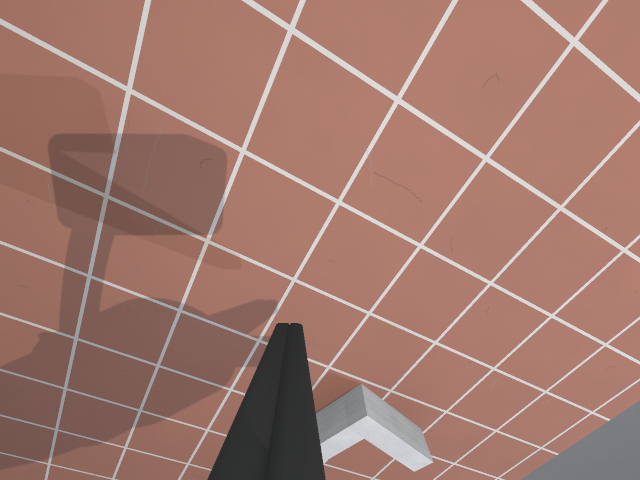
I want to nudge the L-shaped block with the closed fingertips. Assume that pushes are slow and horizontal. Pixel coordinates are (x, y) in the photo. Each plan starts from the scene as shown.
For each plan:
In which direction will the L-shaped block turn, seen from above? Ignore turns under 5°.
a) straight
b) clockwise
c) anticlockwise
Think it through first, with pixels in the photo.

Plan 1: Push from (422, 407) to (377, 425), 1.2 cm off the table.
Center of mass: (364, 429)
Looking along the push, its line passes 0.1 cm right of the center of mass.
That leaves almost no lever to turn it.
Answer: a

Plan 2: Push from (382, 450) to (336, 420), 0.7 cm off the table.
Center of mass: (364, 429)
Looking along the push, its line passes 1.1 cm left of the center of mass.
Pushing on the left turns it clockwise.
Answer: b

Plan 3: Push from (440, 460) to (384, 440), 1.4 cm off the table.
Center of mass: (364, 429)
The line of the push goes through the center of mass.
That leaves almost no lever to turn it.
Answer: a

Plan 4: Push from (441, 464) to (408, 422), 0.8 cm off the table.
Center of mass: (364, 429)
Looking along the push, its line passes 2.9 cm right of the center of mass.
Pushing on the right turns it counterclockwise.
Answer: c

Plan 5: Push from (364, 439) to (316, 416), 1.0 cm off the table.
Center of mass: (364, 429)
Looking along the push, its line passes 0.9 cm left of the center of mass.
Pushing on the left turns it clockwise.
Answer: b

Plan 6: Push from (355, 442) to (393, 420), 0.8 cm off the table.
Center of mass: (364, 429)
Looking along the push, its line passes 1.1 cm right of the center of mass.
Pushing on the right turns it counterclockwise.
Answer: c

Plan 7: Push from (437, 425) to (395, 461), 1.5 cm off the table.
Center of mass: (364, 429)
Looking along the push, its line passes 3.8 cm left of the center of mass.
Pushing on the left turns it clockwise.
Answer: b

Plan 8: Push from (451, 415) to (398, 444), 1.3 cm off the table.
Center of mass: (364, 429)
Looking along the push, its line passes 2.9 cm left of the center of mass.
Pushing on the left turns it clockwise.
Answer: b
